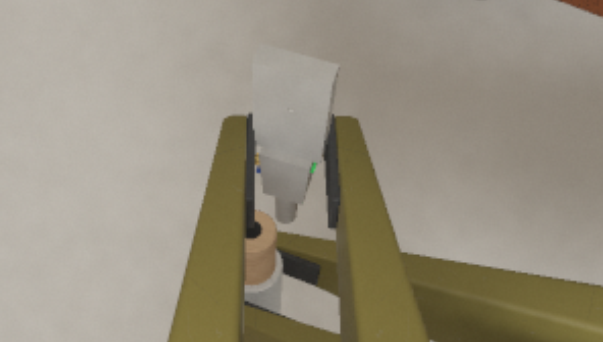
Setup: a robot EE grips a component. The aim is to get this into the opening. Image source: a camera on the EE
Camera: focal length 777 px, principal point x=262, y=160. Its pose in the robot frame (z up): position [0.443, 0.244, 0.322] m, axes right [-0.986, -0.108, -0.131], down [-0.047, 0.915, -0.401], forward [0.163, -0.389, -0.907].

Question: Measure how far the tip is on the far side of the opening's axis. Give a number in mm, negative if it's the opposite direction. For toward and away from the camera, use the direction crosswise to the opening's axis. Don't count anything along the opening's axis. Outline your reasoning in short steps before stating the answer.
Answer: Tip at x=285, y=214, opening at x=250, y=229
Gap along the axis ≈ 9.6 mm
Pushed straight in, it lands at x=284, y=242
Its miss has a component of 12.4 px nearer to the camera
Scale that way ≈ 4.06 px/mm
Offset = 12.4 / 4.06 = 3.1 mm
Answer: -3.1
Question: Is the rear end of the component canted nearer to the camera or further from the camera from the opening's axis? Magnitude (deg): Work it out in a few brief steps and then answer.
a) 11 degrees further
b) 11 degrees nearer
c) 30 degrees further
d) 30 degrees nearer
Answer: If it were straight, the component would be seen about 36° from end-on
It's seen about 25° from end-on
Its rear end leans 36 - 25 = 11° nearer to the camera, so its tip points further from the camera
Answer: b
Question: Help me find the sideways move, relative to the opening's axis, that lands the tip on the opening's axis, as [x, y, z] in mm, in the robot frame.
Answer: [7.2, -2.3, 0.0]
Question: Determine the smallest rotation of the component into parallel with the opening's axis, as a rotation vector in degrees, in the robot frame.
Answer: [11, 1, 2]
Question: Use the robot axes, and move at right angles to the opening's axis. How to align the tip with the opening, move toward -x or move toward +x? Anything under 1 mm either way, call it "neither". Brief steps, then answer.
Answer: Move to the right ≈ -6.9 mm, along [-0.99, -0.09, -0.13]
Move further from the camera ≈ 3.1 mm, along [0.13, -0.95, -0.28]
x: -6.9 × -0.99 + 3.1 × 0.13 = 7.2 mm
Answer: +x
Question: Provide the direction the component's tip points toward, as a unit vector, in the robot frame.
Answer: [0.12, 0.10, -0.99]
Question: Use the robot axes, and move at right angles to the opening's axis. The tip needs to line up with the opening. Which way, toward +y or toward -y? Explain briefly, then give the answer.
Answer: Move to the right ≈ -6.9 mm, along [-0.99, -0.09, -0.13]
Move further from the camera ≈ 3.1 mm, along [0.13, -0.95, -0.28]
y: -6.9 × -0.09 + 3.1 × -0.95 = -2.3 mm
Answer: -y
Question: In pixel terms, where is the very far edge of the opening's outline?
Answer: x=250, y=220
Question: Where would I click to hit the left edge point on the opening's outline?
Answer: x=239, y=229
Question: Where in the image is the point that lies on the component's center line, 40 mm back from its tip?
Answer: x=293, y=100
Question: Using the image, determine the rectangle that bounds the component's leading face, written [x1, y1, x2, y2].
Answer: [274, 204, 296, 224]
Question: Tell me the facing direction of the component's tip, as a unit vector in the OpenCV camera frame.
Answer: [0.00, 0.48, 0.88]
